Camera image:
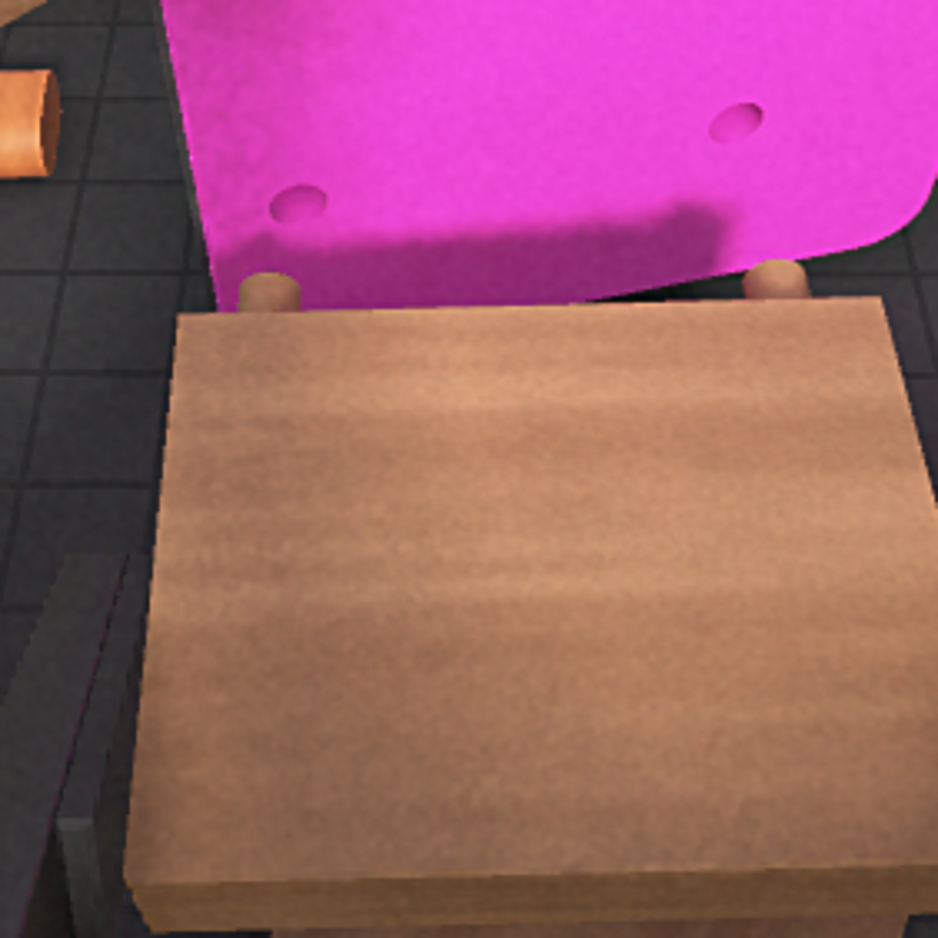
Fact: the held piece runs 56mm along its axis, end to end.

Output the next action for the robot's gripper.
Swing the held piece's tail end 12° right and 4° away from the camera, pivoting on its leading end. Move the held piece 4.0 mm right and 5.8 mm away from the camera. Then push it straight in.
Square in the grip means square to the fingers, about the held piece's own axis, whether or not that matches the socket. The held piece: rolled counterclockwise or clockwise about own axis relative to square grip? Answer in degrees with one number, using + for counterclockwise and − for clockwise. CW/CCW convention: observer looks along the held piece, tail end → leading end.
0
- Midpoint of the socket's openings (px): (521, 163)
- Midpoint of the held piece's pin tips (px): (521, 280)
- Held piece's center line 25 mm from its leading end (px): (540, 514)
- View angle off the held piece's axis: 52°
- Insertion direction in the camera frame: [-0.23, -0.74, 0.63]
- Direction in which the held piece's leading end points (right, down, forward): [-0.02, -0.76, 0.65]
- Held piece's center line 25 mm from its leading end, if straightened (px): (602, 508)
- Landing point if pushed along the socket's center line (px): (473, 142)
